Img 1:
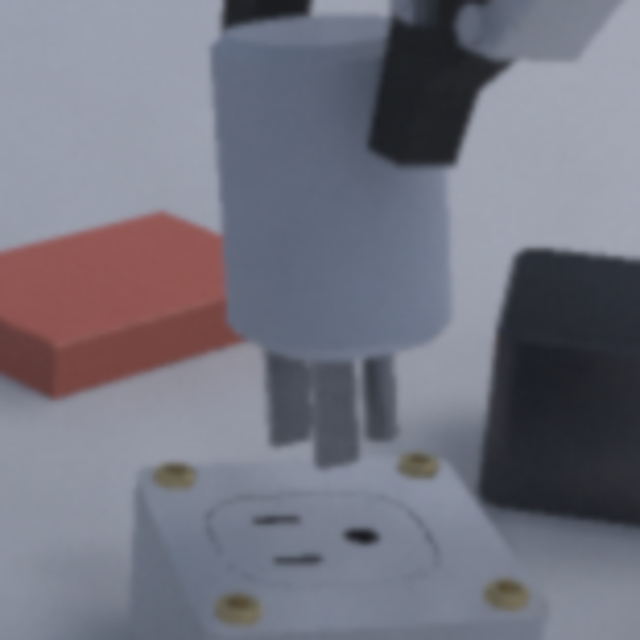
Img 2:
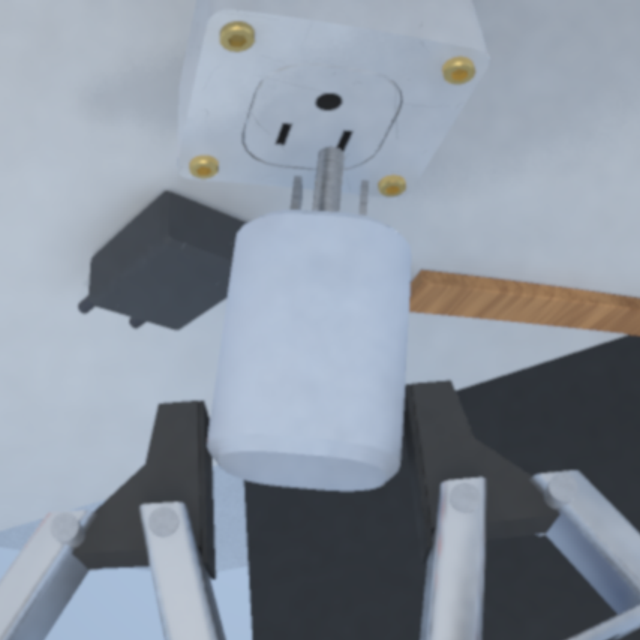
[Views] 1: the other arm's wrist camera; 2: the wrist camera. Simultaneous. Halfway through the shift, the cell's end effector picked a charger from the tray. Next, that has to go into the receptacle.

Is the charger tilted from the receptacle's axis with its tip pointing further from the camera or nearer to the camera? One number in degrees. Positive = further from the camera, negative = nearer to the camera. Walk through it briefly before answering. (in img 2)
If it were straight, the charger would be seen about 52° from end-on
It's seen about 55° from end-on
Its tail end leans 55 - 52 = 3° further from the camera, so its tip points nearer to the camera
=> -3
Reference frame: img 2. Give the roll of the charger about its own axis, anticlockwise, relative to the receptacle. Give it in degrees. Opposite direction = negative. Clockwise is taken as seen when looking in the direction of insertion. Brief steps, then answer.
Across its tip, its midline runs from [293, 168] to [369, 173]
Matched to the receptacle, that would run from [294, 162] to [367, 179]
So it's rolled about 16° anticlockwise
=> +16
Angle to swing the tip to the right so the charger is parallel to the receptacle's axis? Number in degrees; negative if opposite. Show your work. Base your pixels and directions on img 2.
Tip at [331, 170]
50 mm back along its center line: [306, 427]
If it were straight, that would be at [357, 422]
The difference has a component of 51.6 px to the left
At about 6.24 px/mm, that's 51.6 / 6.24 = 8.3 mm
Its tail end leans asin(8.3 / 50) = 10° that way, so its tip points to the right
=> -10
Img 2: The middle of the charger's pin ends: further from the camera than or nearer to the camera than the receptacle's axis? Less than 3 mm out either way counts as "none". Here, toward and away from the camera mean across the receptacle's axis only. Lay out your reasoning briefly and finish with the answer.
Img 2: tip at [331, 170], receptacle at [320, 121]
Img 1: tip at [345, 447], receptacle at [322, 537]
Let g be the gap along the axis, d the offset away from img 2's camera, and s the offset to the right in img 2
s ≈ 1.1 mm
In img 2 it looks 9.5 mm out along the axis: 0.75 g + 0.66 d = 9.5
In img 1 it looks 12.9 mm out along the axis: 0.9 g - 0.26 d - 0.36 s = 12.9
Solving: g = 14.3 mm, d = -1.8 mm
=> none
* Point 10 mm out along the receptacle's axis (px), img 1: [327, 474]
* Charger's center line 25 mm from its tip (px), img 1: [336, 271]
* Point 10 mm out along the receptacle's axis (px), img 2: [324, 159]
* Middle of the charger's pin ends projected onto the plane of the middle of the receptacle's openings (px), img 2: [325, 114]
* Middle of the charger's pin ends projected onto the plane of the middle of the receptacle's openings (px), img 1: [337, 538]
